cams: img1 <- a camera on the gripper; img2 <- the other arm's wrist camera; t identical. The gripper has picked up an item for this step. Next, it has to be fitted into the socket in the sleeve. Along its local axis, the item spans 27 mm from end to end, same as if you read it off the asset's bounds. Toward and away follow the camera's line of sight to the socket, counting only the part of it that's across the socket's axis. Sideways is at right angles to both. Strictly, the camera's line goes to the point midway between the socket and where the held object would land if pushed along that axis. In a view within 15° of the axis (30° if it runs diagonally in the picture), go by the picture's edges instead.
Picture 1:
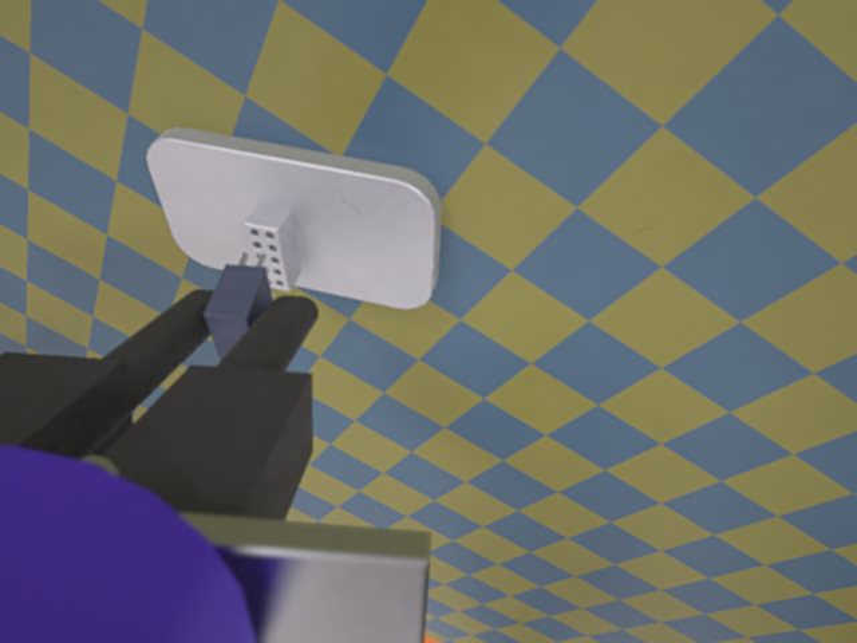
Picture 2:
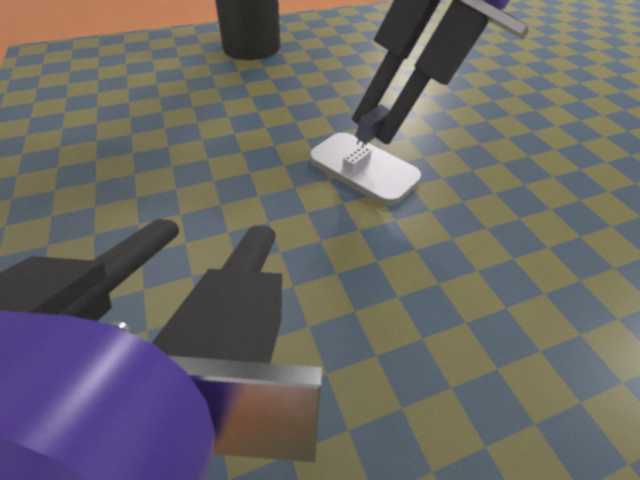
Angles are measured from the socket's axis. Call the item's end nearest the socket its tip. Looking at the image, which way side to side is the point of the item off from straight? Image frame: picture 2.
Left

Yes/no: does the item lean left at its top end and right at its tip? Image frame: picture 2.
no

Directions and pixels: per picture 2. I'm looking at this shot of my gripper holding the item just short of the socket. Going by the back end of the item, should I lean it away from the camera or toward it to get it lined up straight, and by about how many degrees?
Away from the camera, 6°

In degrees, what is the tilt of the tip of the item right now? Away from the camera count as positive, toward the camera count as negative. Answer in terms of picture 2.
+6°

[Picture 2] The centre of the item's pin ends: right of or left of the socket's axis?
Right

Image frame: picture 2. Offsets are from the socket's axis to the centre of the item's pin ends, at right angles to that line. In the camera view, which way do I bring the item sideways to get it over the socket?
To the left
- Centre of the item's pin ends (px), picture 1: [260, 281]
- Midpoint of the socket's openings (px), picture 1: [267, 259]
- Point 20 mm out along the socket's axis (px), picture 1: [238, 301]
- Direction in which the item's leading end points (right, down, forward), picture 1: [0.06, -0.73, 0.68]
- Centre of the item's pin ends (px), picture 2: [367, 140]
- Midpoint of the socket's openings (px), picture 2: [357, 153]
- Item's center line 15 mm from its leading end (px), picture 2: [372, 126]
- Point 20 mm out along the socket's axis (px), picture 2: [359, 133]
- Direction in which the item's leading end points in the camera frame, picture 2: [-0.17, 0.53, 0.83]
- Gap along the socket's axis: 14 mm
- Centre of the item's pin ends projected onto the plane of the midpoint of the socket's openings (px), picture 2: [365, 153]
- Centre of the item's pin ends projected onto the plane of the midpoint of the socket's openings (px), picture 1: [280, 252]
